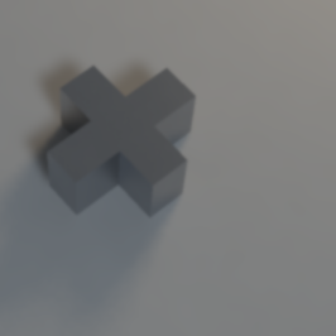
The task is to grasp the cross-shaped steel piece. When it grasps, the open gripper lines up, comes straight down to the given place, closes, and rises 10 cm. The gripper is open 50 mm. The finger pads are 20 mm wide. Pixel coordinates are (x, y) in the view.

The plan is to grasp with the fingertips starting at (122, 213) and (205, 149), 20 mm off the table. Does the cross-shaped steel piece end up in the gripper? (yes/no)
yes
